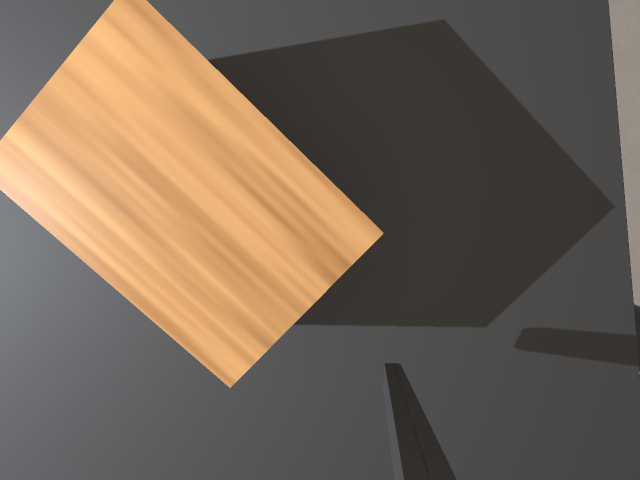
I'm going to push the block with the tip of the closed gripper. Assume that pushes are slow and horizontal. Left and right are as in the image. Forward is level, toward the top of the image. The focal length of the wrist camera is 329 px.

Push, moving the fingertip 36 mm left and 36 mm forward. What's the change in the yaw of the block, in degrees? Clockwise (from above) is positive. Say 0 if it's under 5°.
0
